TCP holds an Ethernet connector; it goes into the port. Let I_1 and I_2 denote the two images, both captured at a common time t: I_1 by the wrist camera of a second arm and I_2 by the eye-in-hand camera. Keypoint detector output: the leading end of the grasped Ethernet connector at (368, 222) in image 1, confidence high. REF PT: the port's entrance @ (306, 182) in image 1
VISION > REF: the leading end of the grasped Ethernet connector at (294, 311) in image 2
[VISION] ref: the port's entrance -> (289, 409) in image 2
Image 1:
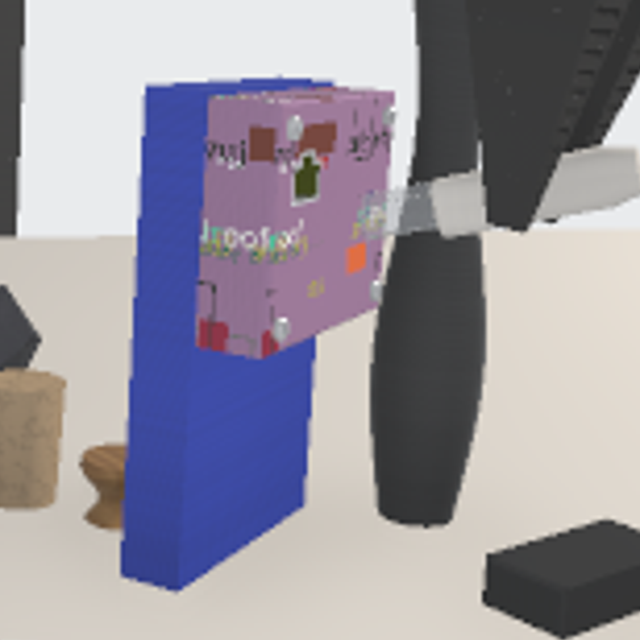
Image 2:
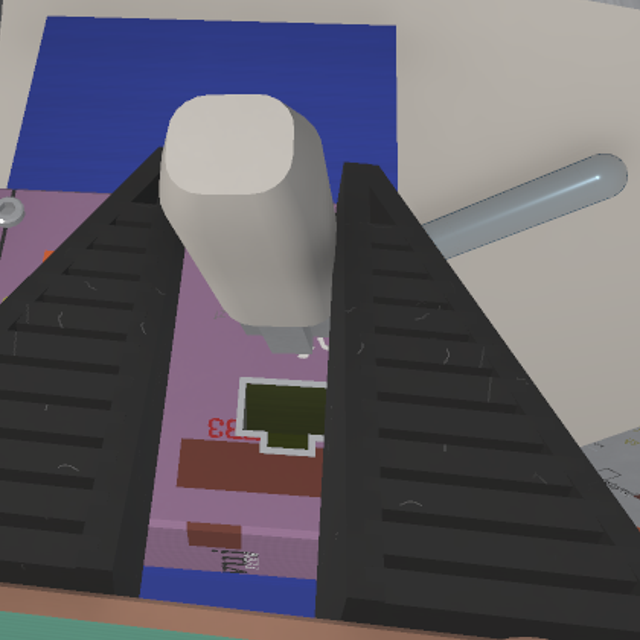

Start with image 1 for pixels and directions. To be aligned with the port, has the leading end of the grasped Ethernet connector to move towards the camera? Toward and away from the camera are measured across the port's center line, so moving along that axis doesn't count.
Yes

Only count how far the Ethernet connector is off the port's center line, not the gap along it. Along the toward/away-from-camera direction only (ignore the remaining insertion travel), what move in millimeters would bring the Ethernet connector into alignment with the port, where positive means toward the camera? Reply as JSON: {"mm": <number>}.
{"mm": 1.0}

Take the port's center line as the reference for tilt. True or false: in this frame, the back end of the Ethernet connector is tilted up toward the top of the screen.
True

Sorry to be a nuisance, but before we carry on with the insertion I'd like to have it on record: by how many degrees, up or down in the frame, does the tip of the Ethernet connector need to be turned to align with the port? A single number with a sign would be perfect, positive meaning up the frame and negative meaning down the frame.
+18°

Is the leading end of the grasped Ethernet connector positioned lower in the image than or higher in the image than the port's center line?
Lower

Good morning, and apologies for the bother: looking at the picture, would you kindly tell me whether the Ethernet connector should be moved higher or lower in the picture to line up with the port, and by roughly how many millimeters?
Higher, by 6.6 mm

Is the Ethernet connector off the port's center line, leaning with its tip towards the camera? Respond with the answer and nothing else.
Yes

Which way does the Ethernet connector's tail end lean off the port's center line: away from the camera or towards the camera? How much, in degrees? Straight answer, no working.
4° away

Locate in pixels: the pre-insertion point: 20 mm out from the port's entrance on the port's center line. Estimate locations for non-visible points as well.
(399, 193)

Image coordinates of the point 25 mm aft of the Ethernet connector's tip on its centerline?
(491, 198)

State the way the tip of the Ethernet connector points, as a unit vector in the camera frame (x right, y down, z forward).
[-0.88, 0.19, 0.44]

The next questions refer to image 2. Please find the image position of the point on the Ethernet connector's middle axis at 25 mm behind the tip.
(270, 250)

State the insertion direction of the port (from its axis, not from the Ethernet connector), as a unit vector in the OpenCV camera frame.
[0.06, 0.56, 0.83]

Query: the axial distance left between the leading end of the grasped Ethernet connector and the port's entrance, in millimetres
13.9

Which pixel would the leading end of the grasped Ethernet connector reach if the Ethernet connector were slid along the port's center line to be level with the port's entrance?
(291, 364)

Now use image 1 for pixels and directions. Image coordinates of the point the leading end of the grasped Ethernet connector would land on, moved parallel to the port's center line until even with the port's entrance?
(304, 214)

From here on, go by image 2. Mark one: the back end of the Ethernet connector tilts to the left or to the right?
left

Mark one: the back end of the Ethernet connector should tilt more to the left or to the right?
right
